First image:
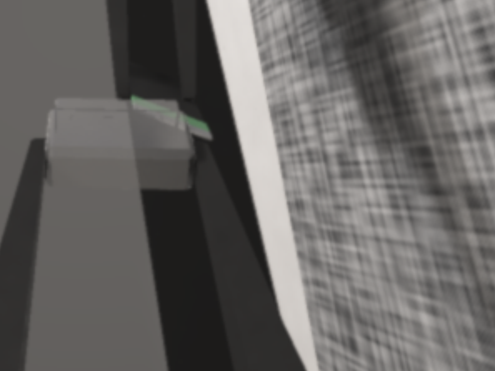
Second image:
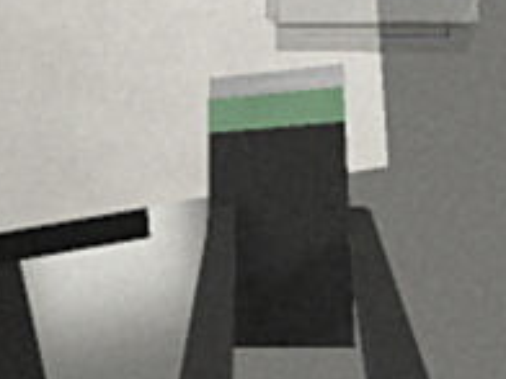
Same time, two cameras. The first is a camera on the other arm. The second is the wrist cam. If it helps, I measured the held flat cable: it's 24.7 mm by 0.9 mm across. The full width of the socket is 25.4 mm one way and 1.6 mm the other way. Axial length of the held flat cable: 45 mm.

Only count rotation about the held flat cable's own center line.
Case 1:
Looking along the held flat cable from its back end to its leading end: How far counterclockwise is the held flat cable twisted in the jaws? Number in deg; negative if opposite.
21

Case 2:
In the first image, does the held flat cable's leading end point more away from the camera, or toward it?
toward

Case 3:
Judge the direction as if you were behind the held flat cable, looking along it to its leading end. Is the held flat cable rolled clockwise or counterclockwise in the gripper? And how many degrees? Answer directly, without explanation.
21° counterclockwise
